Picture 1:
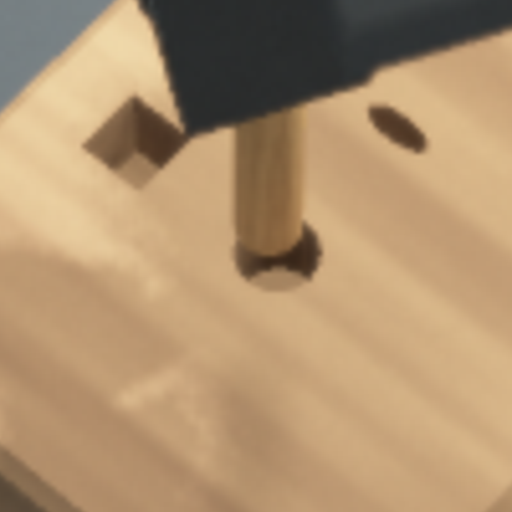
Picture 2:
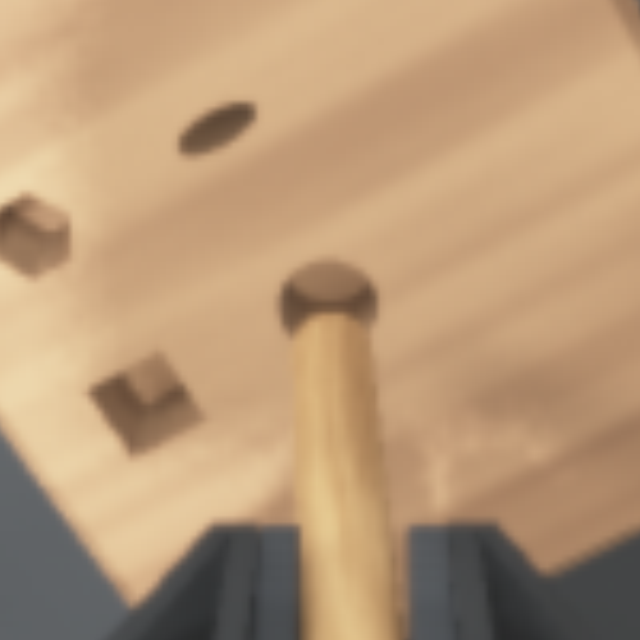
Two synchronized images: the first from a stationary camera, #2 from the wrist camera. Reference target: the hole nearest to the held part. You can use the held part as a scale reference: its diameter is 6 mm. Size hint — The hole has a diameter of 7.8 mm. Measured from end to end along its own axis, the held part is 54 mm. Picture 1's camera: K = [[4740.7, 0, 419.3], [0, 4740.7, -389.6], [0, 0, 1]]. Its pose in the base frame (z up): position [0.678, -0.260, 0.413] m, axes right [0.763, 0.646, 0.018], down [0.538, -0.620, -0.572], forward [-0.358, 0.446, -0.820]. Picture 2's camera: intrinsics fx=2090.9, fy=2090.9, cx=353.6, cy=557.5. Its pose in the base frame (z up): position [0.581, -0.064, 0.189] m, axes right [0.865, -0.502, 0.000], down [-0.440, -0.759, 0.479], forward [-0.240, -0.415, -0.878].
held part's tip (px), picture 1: (268, 223)
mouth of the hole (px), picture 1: (277, 252)
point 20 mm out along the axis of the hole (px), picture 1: (275, 143)
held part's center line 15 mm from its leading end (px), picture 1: (269, 146)
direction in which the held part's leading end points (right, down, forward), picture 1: [-0.03, 0.54, 0.84]
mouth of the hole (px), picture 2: (328, 306)
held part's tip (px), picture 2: (332, 350)
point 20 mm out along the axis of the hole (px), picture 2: (325, 413)
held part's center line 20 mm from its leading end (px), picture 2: (340, 465)
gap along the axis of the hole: 6.6 mm
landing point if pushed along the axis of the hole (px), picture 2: (332, 317)
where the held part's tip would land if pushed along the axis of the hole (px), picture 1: (269, 258)
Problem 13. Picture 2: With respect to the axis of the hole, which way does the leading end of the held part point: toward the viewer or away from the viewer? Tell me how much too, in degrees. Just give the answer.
0°
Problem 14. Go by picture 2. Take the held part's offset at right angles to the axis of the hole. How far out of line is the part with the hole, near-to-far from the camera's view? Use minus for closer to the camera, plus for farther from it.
+0.9 mm
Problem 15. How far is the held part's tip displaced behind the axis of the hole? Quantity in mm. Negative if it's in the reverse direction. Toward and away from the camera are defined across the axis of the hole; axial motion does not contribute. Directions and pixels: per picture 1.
-0.6
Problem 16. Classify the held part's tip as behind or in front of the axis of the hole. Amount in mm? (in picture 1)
0.6 mm in front
